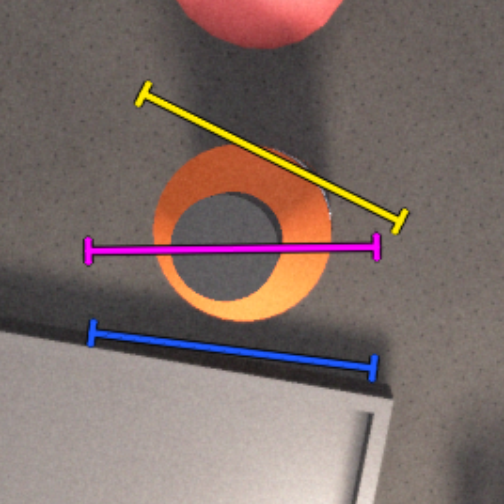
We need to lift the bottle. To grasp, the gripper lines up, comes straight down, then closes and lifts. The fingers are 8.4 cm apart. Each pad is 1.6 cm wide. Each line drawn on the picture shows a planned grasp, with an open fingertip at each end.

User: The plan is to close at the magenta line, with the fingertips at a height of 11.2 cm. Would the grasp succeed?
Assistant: Yes.
